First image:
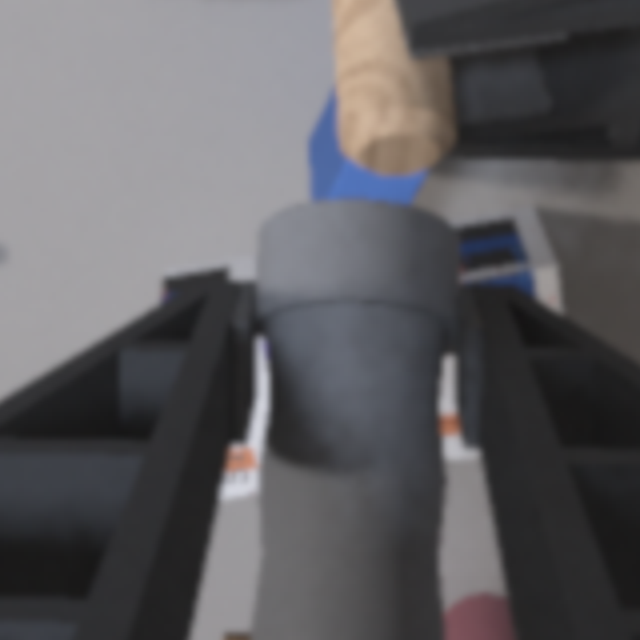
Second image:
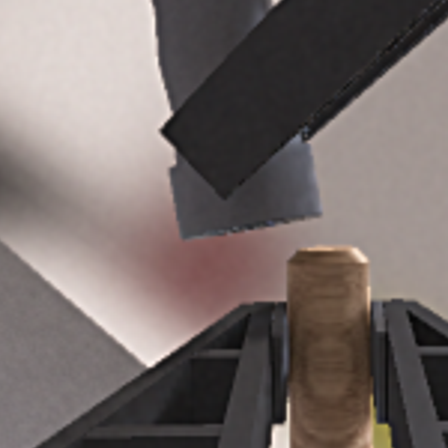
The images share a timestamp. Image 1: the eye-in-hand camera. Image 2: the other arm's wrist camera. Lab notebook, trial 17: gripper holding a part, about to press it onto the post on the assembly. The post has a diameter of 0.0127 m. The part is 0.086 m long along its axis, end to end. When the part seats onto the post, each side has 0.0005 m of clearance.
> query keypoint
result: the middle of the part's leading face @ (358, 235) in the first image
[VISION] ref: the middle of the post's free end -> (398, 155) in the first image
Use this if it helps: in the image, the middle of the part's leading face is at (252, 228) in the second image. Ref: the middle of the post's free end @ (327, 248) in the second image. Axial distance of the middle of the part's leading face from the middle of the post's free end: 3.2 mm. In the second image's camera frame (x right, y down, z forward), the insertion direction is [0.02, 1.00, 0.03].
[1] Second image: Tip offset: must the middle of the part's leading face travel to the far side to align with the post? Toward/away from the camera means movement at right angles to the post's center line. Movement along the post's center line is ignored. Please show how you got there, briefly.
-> The second image: leading end at (252, 228), post at (327, 248)
The first image: leading end at (358, 235), post at (398, 155)
Let g be the gap along the axis, d the offset away from the second image's camera, and s the offset to the right in the second image
s ≈ -11.6 mm
In the second image it looks 3.4 mm out along the axis: 1.0 g + 0.06 d = 3.4
In the first image it looks -5.2 mm across the axis (right is positive): -1.0 d + 0.07 s = -5.2
Solving: g = 3.1 mm, d = 4.4 mm
=> no

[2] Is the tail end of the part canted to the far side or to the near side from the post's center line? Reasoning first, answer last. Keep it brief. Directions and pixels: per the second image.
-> If it were straight, the part would be seen about 87° from end-on
It's seen about 92° from end-on
Its tail end leans 92 - 87 = 5° to the far side, so its leading end points to the near side
=> far side

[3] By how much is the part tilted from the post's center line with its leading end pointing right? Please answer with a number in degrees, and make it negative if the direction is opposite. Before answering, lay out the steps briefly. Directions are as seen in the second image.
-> Leading end at (252, 228)
30 mm back along its center line: (219, 41)
If it were straight, that would be at (248, 36)
The difference has a component of 29.5 px left
At about 6.37 px/mm, that's 29.5 / 6.37 = 4.6 mm
Its tail end leans asin(4.6 / 30) = 9° that way, so its leading end points right
=> 9

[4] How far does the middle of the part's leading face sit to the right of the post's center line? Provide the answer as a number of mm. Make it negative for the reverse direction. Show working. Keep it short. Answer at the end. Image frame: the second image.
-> Leading end at (252, 228), post at (327, 248)
Gap along the axis ≈ 3.2 mm
Pushed straight on, it lands at (252, 248)
Its miss has a component of 74.6 px left
Scale that way ≈ 6.44 px/mm
Offset = 74.6 / 6.44 = 11.6 mm
=> -11.6
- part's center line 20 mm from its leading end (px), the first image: (354, 407)
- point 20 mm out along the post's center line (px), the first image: (410, 321)
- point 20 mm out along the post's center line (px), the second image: (324, 118)
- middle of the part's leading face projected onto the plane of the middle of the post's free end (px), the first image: (357, 210)
